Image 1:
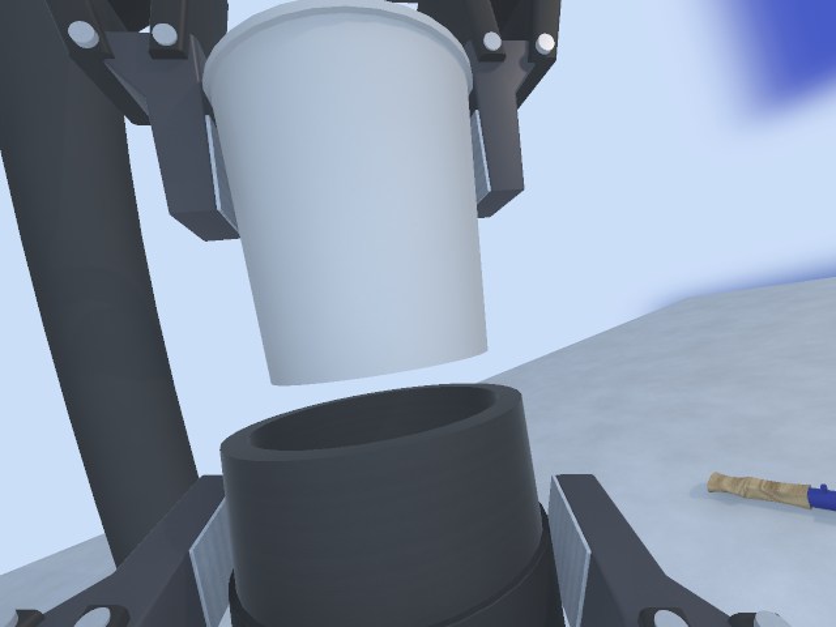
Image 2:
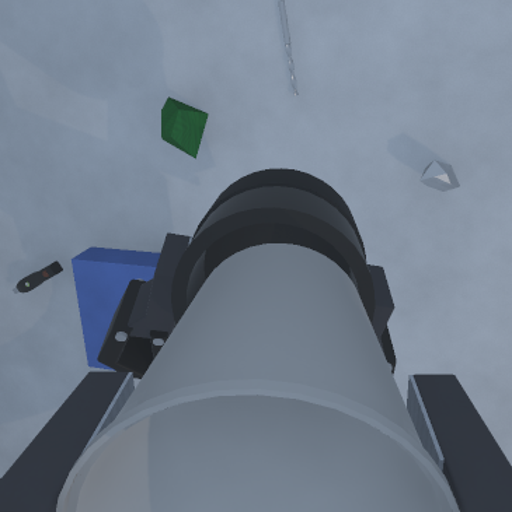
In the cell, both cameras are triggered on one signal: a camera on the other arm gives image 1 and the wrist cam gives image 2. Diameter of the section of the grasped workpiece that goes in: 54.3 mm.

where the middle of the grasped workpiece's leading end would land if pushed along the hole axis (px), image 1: [388, 407]
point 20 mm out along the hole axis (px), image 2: [268, 338]
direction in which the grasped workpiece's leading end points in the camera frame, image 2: [0.03, -0.27, 0.96]
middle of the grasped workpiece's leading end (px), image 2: [279, 320]
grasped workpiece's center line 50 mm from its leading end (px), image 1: [355, 176]

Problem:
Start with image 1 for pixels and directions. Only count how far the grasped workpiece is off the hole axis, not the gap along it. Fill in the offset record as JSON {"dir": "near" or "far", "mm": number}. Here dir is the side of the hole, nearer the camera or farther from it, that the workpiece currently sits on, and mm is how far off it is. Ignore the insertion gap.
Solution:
{"dir": "far", "mm": 1.0}

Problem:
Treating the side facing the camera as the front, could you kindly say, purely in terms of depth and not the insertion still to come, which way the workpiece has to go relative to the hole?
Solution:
Toward the front
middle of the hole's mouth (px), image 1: [377, 410]
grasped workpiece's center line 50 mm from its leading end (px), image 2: [267, 456]
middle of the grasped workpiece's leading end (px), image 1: [382, 364]
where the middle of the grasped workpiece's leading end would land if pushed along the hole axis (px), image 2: [280, 302]
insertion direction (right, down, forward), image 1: [0.15, 0.99, -0.05]
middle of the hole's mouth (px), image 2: [272, 304]
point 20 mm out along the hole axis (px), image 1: [366, 332]
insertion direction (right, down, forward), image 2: [0.03, -0.26, 0.97]
